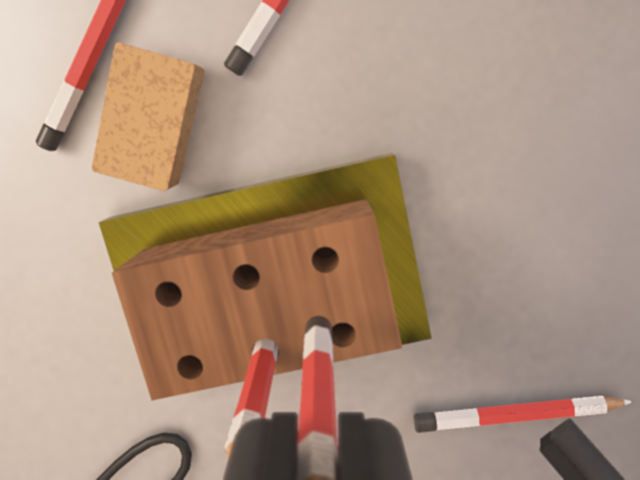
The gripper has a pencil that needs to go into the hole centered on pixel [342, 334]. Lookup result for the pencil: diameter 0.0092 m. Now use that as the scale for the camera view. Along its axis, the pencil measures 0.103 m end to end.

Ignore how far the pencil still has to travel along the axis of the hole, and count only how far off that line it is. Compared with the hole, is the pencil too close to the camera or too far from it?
Too close
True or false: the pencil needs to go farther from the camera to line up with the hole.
True
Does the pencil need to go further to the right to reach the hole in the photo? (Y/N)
Y
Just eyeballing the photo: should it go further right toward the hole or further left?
It should go further right.
